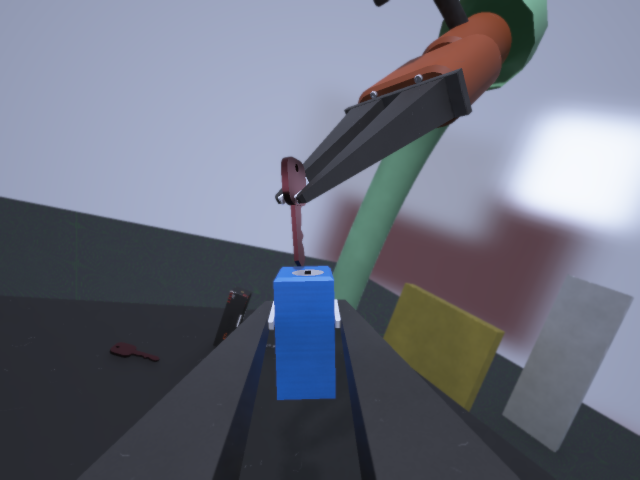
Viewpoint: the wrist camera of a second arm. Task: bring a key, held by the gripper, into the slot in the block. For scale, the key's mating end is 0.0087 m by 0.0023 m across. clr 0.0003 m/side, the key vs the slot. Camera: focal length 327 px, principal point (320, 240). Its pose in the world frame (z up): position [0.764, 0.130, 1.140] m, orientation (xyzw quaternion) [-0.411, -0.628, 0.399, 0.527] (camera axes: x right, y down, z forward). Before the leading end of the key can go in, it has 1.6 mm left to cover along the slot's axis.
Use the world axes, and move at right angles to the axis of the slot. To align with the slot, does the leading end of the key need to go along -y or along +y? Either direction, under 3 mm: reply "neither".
+y
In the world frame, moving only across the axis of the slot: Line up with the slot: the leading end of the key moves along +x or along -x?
+x
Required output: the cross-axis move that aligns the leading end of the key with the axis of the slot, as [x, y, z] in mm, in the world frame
[8.3, 4.6, 1.7]
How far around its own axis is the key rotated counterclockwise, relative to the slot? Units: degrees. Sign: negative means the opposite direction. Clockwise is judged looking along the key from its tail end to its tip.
-19.7
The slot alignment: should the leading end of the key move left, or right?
Right
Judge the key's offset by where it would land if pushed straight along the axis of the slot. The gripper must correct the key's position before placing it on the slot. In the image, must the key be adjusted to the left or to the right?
To the right
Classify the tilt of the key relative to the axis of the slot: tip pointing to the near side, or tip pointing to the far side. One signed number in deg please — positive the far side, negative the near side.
-5.2
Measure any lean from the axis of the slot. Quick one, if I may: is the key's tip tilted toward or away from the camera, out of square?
Toward
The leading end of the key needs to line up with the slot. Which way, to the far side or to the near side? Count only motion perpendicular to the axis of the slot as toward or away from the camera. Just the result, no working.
Near side
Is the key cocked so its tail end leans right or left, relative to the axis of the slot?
Left
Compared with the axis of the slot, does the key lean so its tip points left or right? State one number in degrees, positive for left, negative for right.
-2.7
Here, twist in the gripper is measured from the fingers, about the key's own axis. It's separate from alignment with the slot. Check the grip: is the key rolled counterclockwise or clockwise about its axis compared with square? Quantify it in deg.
Counterclockwise, 31.6°
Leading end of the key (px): (300, 266)
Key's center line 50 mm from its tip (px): (293, 163)
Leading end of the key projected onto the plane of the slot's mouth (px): (300, 269)
